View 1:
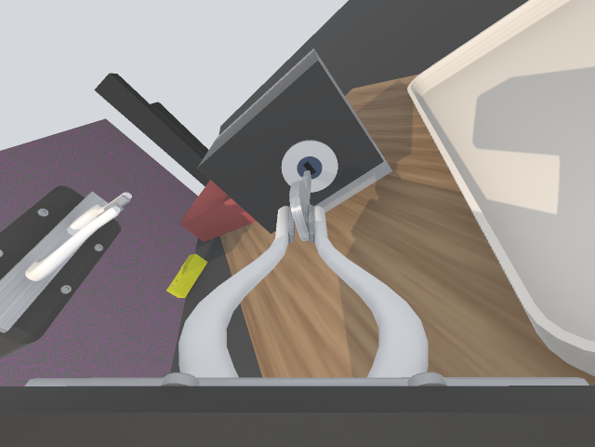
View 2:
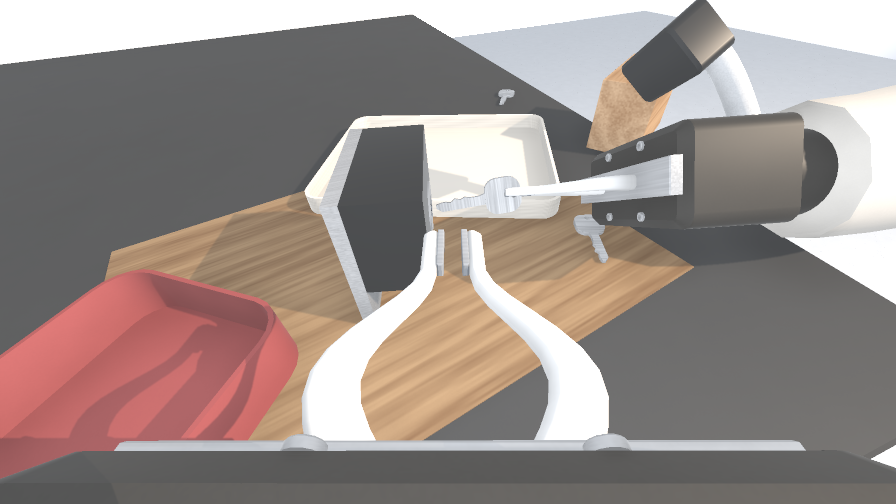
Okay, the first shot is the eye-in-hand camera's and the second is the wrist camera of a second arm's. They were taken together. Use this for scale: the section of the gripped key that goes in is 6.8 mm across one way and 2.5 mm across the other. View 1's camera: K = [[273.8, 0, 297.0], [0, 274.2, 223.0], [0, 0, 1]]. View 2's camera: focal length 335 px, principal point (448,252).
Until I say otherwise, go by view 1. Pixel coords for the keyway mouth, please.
(309,168)
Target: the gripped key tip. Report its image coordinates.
(307,172)
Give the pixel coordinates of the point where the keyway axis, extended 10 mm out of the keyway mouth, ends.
(310,177)
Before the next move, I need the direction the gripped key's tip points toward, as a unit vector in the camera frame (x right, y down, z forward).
[0.08, -0.53, 0.84]
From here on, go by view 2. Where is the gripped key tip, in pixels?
(436,206)
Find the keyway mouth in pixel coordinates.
(431,205)
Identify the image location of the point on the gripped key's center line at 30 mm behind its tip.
(487,197)
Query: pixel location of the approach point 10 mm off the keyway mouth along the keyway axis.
(448,204)
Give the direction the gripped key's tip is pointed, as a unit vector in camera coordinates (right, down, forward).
[-0.98, 0.16, 0.09]
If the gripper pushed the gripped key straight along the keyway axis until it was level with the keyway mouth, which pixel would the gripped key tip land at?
(431,207)
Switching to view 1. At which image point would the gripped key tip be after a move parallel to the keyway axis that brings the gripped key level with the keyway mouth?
(307,169)
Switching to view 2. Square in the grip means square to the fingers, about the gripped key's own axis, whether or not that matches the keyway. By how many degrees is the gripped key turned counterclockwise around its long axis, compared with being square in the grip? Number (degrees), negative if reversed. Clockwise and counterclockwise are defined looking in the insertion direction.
15
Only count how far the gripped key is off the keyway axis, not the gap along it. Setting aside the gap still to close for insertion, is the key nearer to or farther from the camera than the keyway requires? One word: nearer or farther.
nearer
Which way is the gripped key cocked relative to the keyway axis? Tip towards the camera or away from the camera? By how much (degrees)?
Away, 4°
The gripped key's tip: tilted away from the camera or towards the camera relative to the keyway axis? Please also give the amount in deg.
Away, 4°
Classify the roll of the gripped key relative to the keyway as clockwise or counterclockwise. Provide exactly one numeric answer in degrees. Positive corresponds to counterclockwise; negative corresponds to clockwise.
-23
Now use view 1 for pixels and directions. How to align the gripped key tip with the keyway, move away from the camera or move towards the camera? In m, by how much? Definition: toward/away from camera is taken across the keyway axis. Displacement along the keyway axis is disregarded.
Towards, 0.001 m
